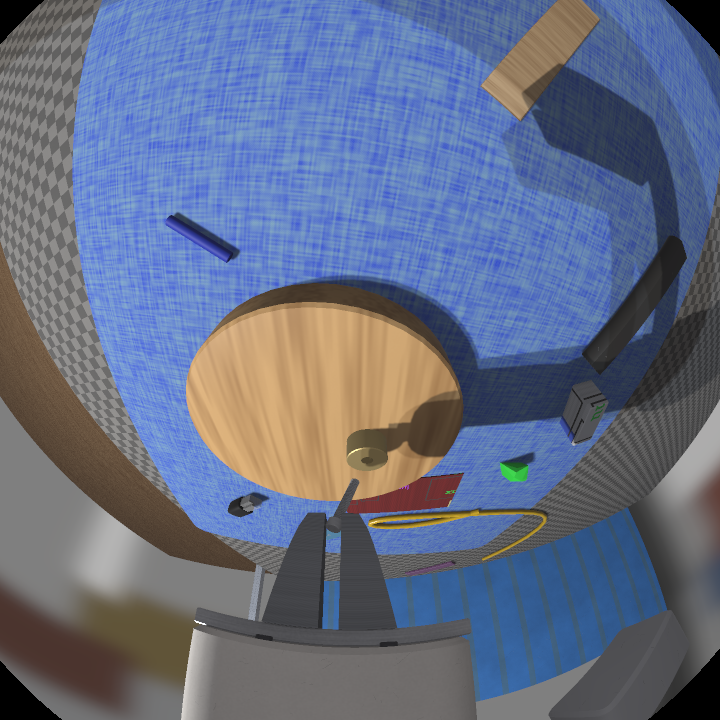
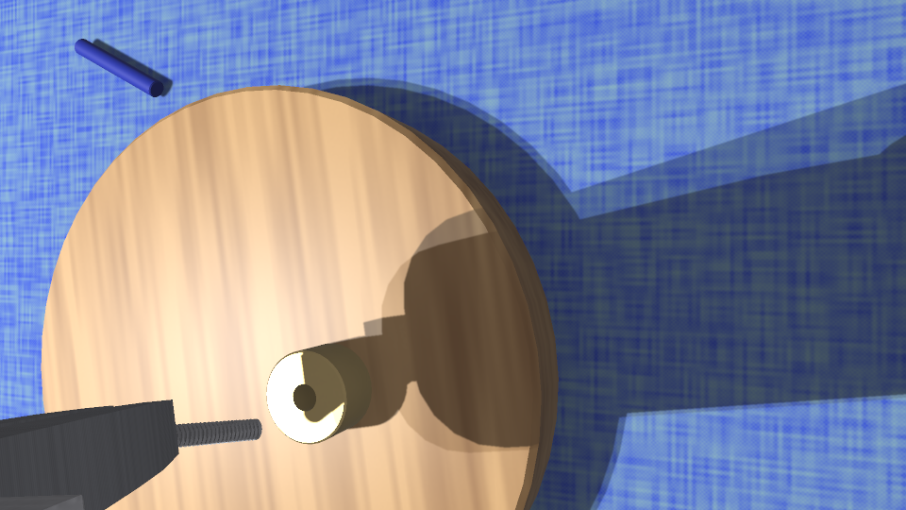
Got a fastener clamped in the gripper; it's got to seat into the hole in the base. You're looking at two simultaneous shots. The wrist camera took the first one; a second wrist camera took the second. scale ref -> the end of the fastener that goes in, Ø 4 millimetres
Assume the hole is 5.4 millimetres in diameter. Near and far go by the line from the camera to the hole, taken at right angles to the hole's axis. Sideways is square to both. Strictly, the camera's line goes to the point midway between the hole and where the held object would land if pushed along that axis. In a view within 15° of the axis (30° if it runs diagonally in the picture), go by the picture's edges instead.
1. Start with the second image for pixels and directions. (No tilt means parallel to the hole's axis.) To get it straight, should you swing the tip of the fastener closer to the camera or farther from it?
farther
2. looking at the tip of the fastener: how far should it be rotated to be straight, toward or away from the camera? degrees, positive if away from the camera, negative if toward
+15.8°
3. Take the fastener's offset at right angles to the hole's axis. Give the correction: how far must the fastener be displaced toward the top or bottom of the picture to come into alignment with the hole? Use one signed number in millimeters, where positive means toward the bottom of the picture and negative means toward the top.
-2 mm
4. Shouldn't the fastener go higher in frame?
Yes
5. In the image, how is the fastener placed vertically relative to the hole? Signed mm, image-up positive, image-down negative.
-2 mm
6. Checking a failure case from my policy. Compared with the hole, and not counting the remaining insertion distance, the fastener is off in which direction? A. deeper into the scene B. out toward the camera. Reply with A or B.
A
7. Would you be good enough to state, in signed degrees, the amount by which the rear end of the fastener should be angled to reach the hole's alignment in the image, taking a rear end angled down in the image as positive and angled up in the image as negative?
+15.0°
